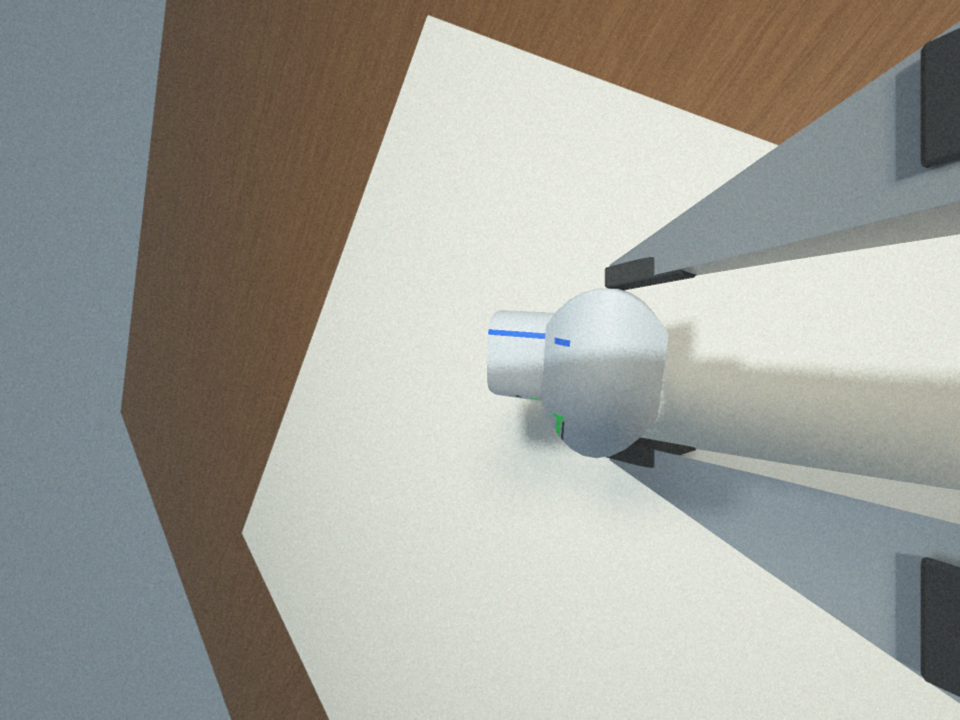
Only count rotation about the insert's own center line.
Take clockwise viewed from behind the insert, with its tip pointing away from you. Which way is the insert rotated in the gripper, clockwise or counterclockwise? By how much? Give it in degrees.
Counterclockwise, 11°
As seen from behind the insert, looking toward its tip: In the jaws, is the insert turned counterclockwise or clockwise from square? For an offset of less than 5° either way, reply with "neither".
Counterclockwise
